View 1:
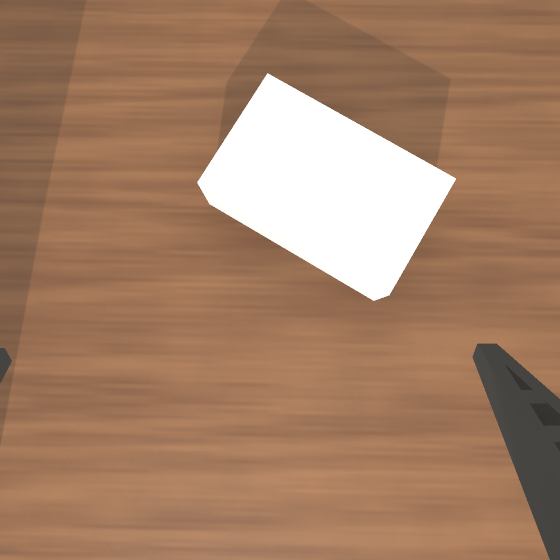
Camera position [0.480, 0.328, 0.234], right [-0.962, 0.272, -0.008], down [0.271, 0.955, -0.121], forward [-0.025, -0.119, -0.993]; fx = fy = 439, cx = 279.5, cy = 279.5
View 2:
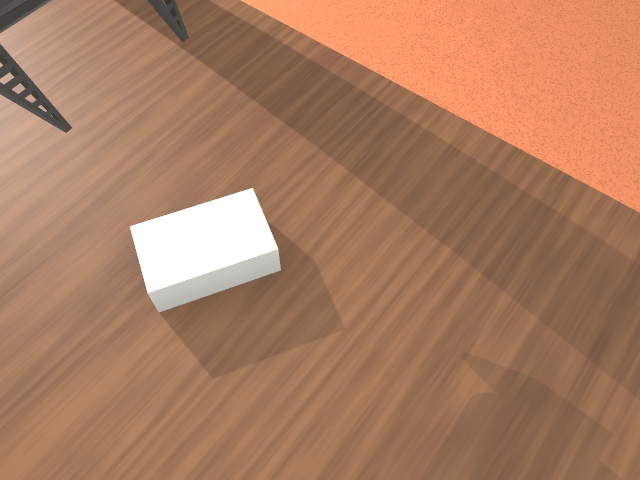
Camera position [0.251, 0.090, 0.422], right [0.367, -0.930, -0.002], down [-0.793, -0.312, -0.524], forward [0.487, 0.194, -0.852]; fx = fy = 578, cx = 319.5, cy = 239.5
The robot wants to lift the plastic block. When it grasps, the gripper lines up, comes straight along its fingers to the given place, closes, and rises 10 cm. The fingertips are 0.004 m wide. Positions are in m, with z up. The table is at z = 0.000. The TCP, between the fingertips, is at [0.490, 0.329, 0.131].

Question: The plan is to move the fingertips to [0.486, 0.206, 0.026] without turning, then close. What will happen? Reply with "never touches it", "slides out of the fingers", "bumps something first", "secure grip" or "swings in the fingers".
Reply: bumps something first

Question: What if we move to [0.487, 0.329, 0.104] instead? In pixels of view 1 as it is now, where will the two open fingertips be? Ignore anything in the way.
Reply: [77, 345] and [445, 342]

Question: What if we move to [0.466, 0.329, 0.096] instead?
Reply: [153, 327] and [500, 324]
